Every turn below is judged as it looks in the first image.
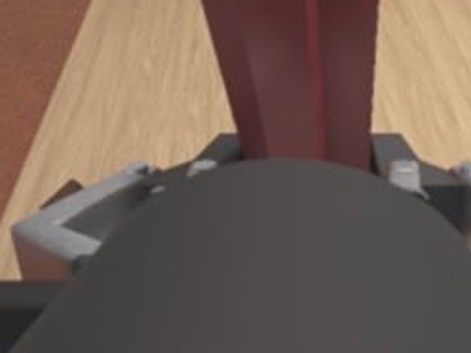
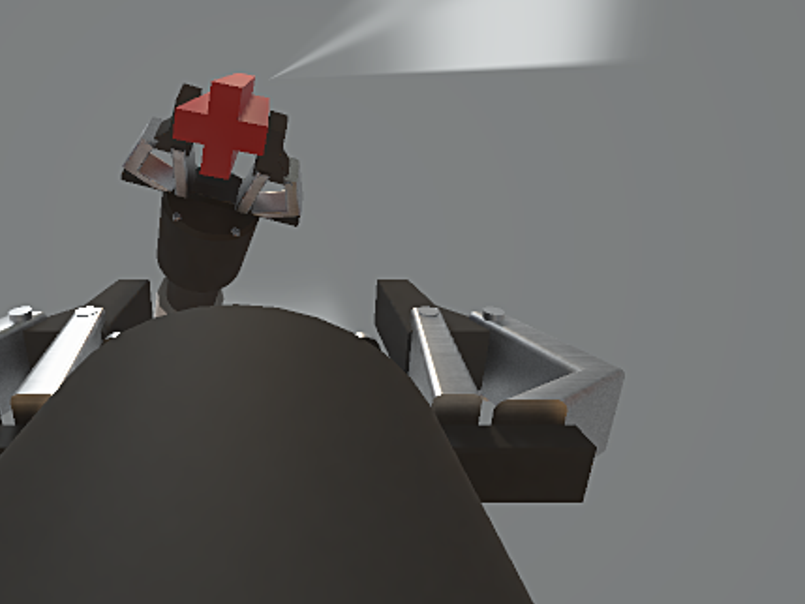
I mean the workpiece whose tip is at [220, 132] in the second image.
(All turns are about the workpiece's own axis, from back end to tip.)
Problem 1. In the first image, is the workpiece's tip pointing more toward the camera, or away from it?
Away
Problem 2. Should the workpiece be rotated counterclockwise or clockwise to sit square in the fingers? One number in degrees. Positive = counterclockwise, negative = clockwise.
6
